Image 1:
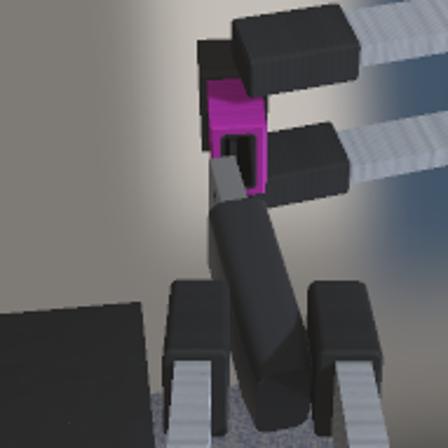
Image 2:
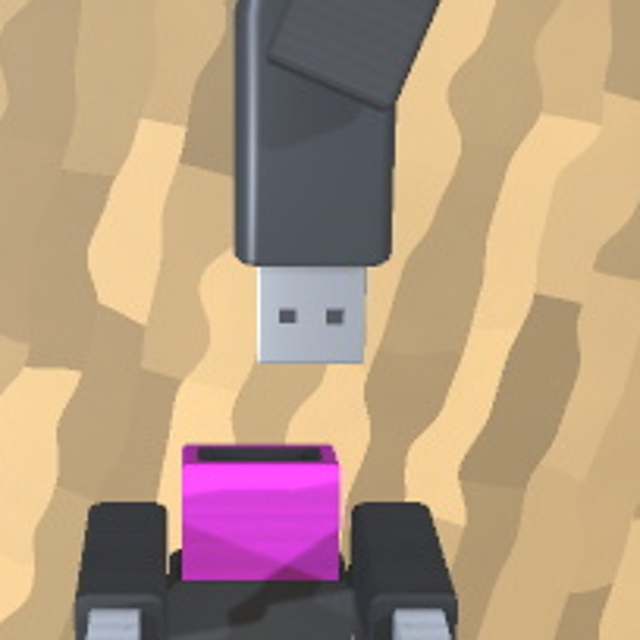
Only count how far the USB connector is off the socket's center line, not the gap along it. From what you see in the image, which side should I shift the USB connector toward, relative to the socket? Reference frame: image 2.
The left

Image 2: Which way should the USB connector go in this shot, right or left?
It should go left.

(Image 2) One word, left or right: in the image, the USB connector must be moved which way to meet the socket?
left

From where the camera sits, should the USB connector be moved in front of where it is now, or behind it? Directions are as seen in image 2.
in front

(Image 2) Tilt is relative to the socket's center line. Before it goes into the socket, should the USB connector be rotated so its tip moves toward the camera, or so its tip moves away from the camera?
It should be rotated so its tip moves toward the camera.

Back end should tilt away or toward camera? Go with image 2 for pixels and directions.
away
